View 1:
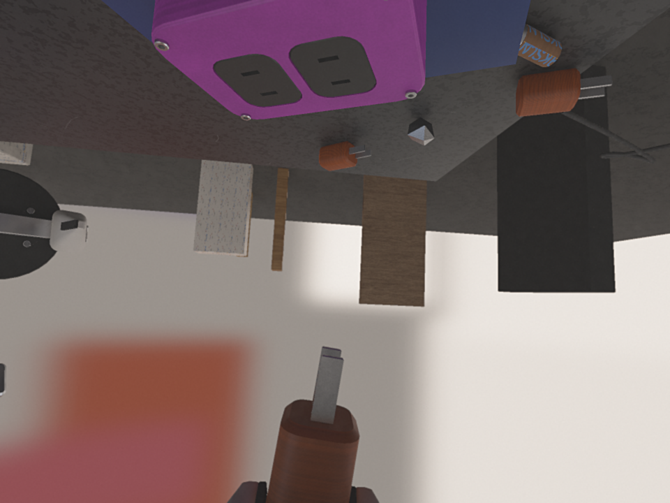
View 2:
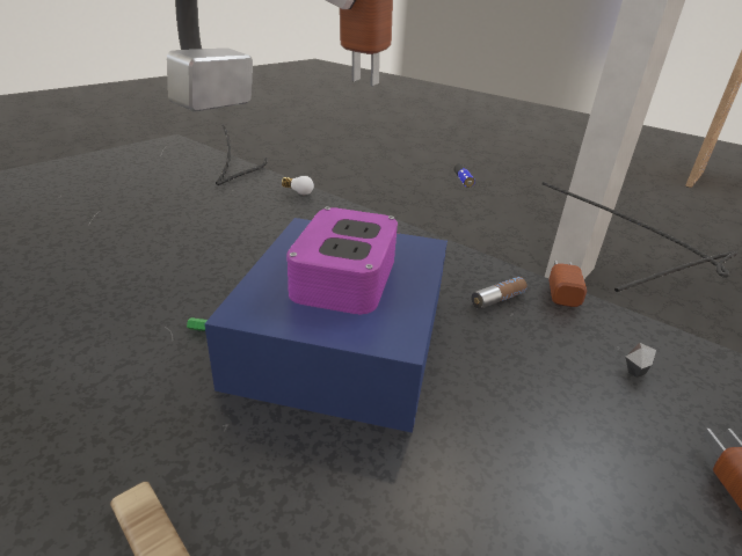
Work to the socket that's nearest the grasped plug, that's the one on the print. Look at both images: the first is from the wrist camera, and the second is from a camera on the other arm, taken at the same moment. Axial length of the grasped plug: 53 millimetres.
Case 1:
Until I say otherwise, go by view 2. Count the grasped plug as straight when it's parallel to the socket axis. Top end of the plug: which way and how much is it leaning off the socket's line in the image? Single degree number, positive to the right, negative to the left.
-2°
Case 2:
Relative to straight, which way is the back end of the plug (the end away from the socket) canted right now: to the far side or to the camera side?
Camera side
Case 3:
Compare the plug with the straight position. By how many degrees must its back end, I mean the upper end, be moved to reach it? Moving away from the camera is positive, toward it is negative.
+7°
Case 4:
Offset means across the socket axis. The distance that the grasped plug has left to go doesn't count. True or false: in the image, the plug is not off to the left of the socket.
True
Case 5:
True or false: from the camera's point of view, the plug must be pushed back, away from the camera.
False
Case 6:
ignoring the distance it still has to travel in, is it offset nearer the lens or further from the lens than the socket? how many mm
further from the lens, 3.5 mm
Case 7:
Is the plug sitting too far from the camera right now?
Yes
